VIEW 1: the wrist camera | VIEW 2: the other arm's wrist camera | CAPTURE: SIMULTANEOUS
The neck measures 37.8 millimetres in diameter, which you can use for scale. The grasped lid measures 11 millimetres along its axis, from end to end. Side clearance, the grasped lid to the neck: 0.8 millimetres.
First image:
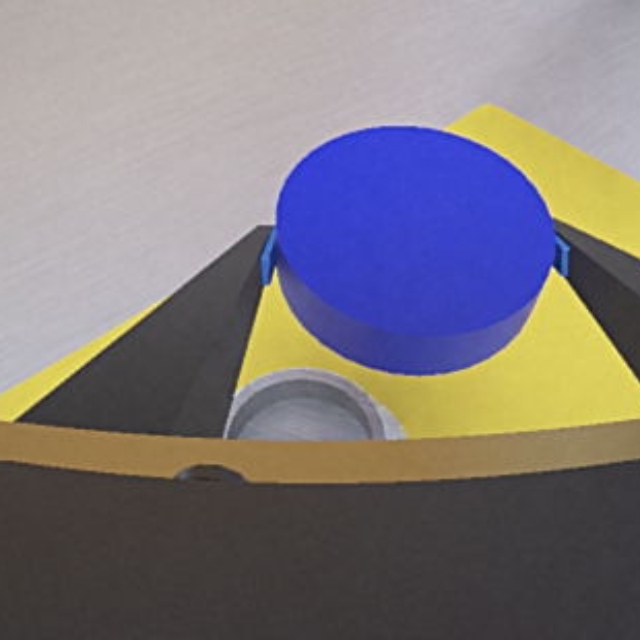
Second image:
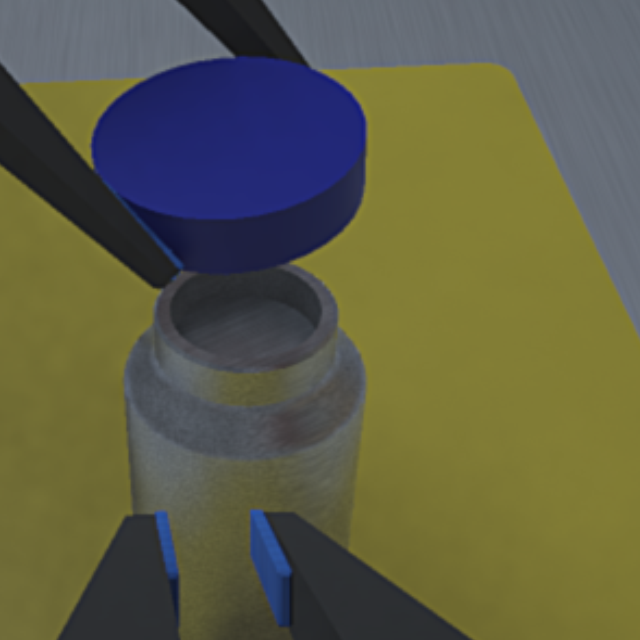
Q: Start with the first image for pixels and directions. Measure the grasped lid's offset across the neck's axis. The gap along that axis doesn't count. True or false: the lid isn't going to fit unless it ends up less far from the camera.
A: True

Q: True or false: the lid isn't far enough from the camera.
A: False

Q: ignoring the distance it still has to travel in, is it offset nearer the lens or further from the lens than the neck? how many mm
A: further from the lens, 11.1 mm

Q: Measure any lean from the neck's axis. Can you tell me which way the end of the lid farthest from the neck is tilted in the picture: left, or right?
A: Right

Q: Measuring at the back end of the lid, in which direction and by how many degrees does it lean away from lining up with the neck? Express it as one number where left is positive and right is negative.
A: -5.1°

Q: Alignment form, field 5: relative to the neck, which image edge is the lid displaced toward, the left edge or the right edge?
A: Right edge

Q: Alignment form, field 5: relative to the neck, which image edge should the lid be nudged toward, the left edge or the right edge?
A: Left edge

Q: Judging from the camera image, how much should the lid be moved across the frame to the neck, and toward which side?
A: 21.4 mm toward the left
